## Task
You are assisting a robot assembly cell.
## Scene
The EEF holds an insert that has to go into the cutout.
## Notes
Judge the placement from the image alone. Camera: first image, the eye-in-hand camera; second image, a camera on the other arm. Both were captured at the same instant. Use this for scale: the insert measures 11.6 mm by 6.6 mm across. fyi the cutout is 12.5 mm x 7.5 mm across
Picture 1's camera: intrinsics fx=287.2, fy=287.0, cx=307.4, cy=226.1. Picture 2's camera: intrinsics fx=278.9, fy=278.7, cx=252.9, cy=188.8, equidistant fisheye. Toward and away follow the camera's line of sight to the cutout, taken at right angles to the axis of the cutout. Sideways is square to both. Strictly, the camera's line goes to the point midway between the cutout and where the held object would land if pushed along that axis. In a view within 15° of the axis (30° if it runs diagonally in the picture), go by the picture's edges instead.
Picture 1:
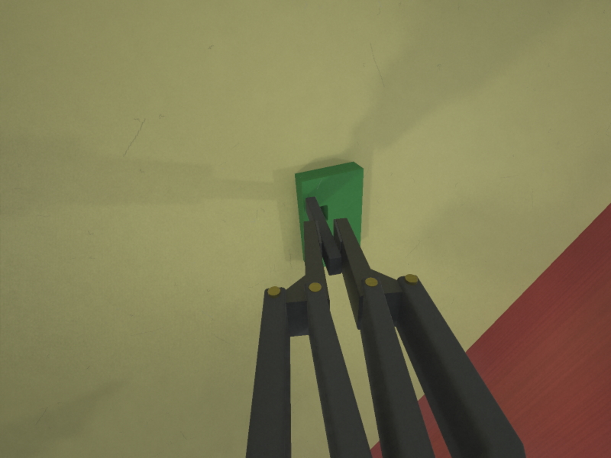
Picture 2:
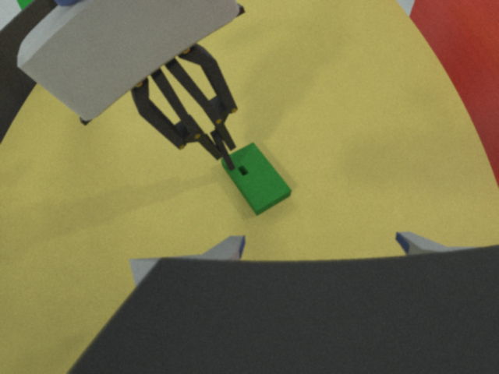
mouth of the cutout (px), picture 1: (322, 213)
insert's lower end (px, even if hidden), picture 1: (310, 204)
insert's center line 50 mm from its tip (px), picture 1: (329, 251)
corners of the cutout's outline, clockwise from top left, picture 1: (317, 207), (327, 204), (328, 220), (318, 222)
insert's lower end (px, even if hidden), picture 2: (230, 166)
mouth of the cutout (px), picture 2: (243, 170)
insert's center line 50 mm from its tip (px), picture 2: (218, 141)
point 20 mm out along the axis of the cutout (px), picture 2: (242, 160)
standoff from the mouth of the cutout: 2.2 mm
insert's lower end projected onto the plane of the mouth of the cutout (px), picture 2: (230, 167)
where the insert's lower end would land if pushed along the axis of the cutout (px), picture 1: (309, 203)
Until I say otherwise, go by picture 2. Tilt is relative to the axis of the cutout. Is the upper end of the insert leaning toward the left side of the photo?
Yes
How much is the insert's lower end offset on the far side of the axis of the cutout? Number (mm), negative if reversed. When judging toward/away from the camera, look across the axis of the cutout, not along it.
6.1
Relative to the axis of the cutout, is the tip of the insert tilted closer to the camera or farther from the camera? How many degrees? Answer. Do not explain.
farther, 4°
